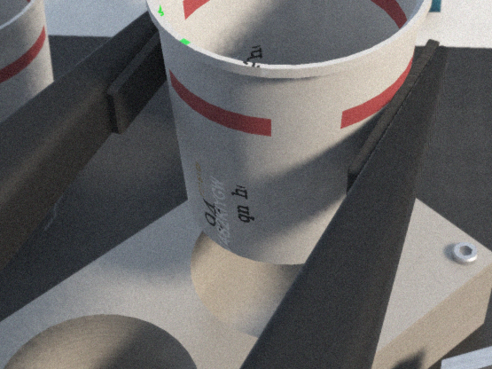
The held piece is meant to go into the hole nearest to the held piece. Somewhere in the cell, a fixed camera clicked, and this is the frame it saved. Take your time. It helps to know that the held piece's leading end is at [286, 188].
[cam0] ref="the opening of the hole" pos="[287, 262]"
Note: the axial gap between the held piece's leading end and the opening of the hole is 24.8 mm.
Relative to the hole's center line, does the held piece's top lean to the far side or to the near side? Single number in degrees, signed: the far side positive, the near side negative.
0
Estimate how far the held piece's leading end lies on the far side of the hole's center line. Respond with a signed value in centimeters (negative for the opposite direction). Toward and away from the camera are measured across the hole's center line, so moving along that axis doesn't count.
0.0
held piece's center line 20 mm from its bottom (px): [286, 120]
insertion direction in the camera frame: [0.06, 0.64, 0.76]
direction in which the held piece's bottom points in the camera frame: [0.06, 0.64, 0.76]
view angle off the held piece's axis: 44°
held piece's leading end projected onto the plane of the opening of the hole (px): [286, 262]
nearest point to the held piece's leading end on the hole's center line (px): [288, 188]
